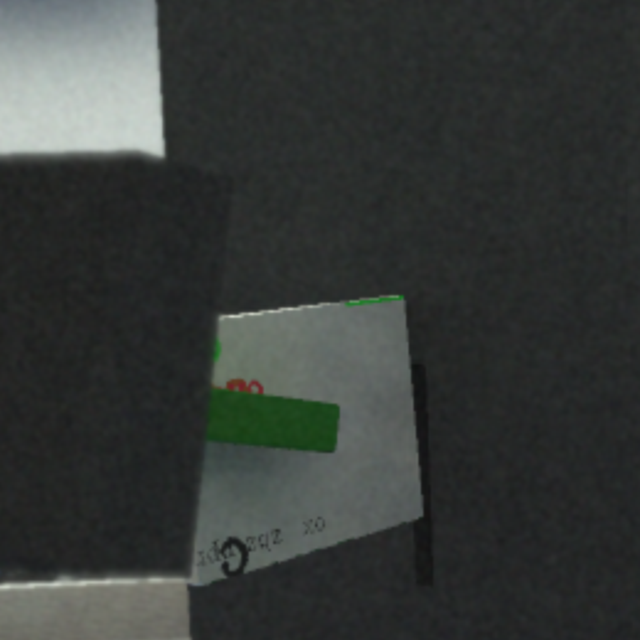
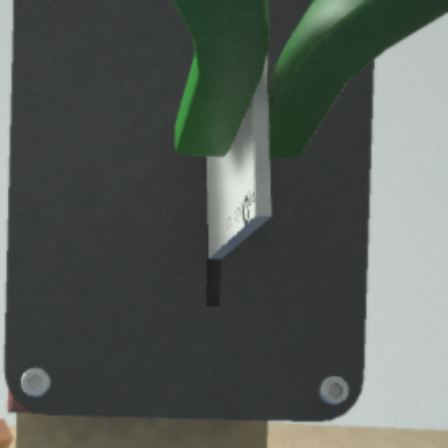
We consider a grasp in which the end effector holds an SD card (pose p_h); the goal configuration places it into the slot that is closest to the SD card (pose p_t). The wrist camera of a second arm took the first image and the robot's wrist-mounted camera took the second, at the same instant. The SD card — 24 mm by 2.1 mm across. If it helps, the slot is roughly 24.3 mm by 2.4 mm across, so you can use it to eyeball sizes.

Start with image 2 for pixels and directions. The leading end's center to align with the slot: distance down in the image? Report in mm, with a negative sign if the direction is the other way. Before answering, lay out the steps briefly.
Leading end at [213, 188], slot at [215, 234]
Gap along the axis ≈ 0.9 mm
Pushed straight in, it lands at [212, 189]
Its miss has a component of 45.2 px up in the image
Scale that way ≈ 5.89 px/mm
Offset = 45.2 / 5.89 = 7.7 mm
Answer: +7.7
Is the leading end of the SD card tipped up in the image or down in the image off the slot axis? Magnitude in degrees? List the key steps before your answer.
Leading end at [213, 188]
30 mm back along its center line: [256, 123]
If it were straight, that would be at [264, 120]
The difference has a component of 3.1 px down in the image
At about 8.02 px/mm, that's 3.1 / 8.02 = 0.4 mm
Its rear end leans asin(0.4 / 30) = 1° that way, so its leading end points up in the image
Answer: up, 1°
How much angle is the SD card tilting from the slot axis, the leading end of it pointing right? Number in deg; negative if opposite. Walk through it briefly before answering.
Leading end at [213, 188]
30 mm back along its center line: [256, 123]
If it were straight, that would be at [264, 120]
The difference has a component of 7.7 px left
At about 7.91 px/mm, that's 7.7 / 7.91 = 1.0 mm
Its rear end leans asin(1.0 / 30) = 2° that way, so its leading end points right
Answer: +2
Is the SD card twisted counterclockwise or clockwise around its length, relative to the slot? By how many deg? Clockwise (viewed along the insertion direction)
counterclockwise, 3°
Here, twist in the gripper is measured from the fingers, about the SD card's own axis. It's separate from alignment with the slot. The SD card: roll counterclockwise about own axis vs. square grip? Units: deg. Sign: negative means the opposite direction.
+3
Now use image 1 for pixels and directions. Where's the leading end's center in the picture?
[407, 406]
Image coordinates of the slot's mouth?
[420, 476]
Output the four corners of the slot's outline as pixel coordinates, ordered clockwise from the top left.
[407, 364], [426, 365], [433, 586], [415, 584]
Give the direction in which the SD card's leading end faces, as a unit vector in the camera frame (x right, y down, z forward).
[0.49, -0.13, 0.86]
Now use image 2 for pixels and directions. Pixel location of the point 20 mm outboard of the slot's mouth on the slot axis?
[245, 204]
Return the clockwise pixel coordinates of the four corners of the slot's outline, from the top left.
[210, 162], [224, 163], [220, 306], [205, 306]
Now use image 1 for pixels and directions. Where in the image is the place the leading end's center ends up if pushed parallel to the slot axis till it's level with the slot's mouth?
[412, 405]
